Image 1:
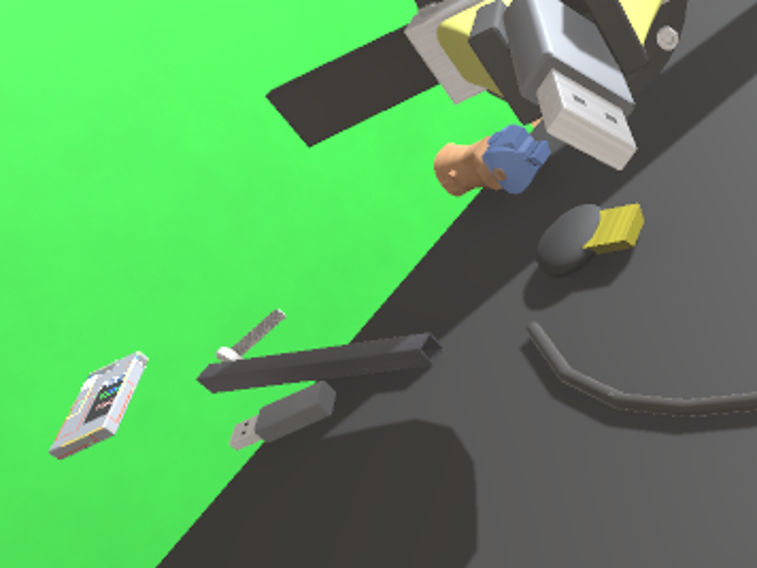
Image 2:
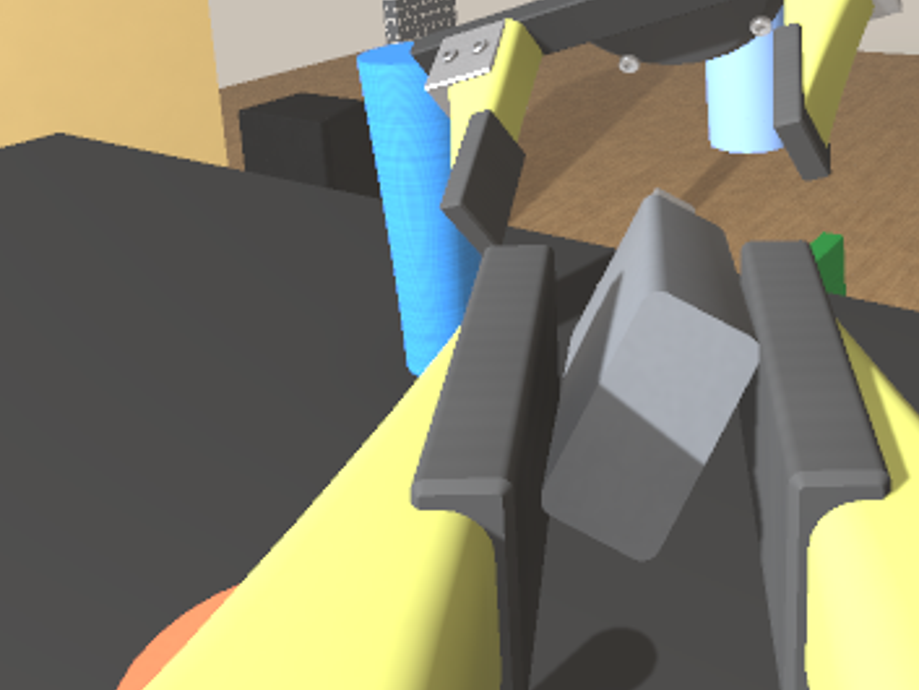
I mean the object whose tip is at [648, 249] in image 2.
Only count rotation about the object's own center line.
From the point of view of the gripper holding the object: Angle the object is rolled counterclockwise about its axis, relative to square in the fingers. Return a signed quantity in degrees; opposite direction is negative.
-29
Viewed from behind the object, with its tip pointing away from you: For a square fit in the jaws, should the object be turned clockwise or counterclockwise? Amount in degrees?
Counterclockwise, 29 deg
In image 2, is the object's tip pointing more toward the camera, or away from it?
Away
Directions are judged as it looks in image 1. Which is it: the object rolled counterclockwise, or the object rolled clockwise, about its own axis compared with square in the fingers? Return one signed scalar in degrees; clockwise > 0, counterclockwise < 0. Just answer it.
-29
